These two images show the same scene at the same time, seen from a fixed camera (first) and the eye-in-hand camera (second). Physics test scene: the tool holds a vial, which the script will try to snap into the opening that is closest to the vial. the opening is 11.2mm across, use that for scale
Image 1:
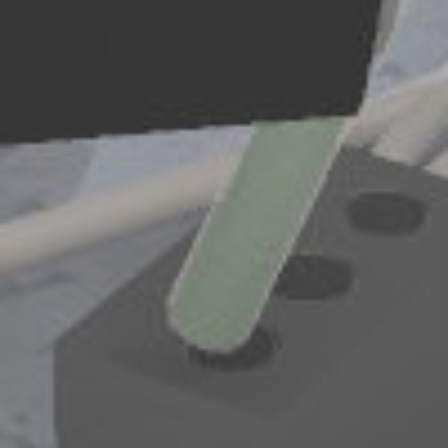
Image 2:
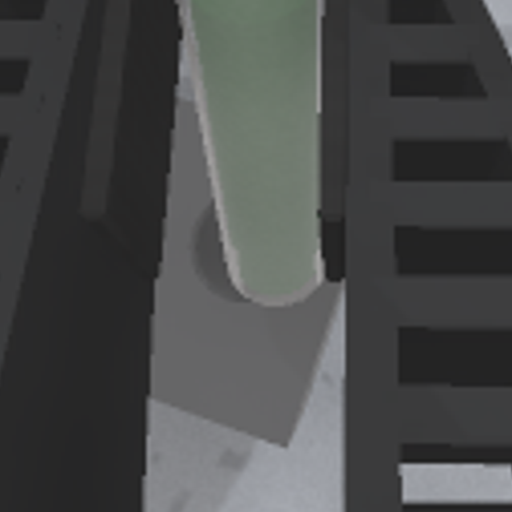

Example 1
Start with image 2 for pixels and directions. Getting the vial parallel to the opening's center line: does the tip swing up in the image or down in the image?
Up

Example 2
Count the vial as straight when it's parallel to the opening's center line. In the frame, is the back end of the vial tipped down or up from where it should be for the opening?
up

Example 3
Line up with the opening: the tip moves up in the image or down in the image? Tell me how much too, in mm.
2.1 mm up

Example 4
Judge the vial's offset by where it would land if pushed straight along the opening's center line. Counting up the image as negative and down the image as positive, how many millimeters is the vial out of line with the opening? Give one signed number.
+2.1 mm
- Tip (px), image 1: (205, 324)
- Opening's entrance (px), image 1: (230, 342)
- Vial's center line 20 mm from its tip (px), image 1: (264, 199)
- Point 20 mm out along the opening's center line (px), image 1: (229, 199)
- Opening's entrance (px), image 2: (245, 245)
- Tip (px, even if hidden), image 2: (277, 262)
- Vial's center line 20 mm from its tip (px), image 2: (268, 166)
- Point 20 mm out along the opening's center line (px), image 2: (223, 228)
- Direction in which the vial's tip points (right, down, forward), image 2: [-0.01, 0.63, 0.78]
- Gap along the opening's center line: 4.7 mm
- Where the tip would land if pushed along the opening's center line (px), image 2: (280, 264)
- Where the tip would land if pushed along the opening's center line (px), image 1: (205, 358)

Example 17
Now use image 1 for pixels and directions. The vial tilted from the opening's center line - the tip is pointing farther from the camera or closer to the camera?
Farther

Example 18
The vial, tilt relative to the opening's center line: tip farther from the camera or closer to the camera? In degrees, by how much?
7° farther
